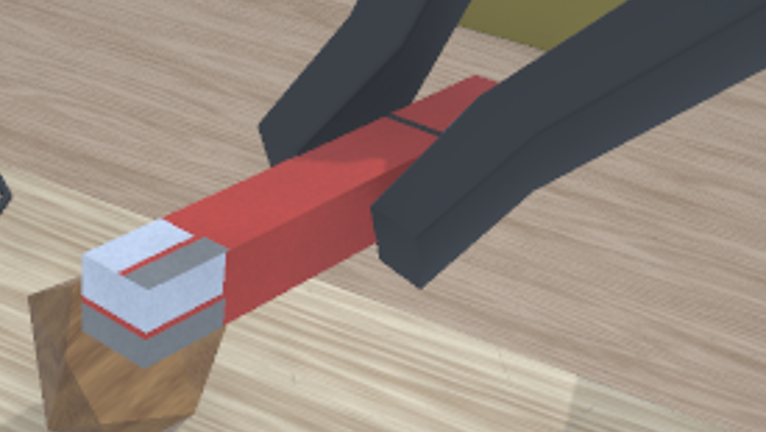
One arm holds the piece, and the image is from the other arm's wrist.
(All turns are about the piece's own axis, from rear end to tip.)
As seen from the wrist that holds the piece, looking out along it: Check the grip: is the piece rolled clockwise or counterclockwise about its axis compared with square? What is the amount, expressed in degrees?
13° clockwise
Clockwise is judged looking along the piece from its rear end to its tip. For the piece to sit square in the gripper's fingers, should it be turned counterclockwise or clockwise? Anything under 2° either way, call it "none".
counterclockwise
